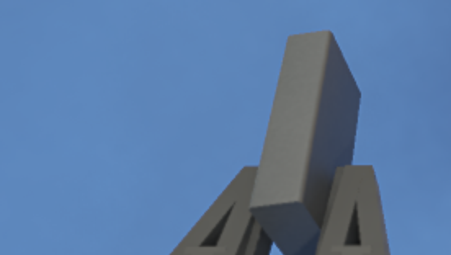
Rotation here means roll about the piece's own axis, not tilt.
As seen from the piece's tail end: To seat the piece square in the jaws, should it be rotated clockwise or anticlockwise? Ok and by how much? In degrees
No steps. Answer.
clockwise, 7°

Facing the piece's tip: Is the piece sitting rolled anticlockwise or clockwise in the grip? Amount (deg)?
clockwise, 7°
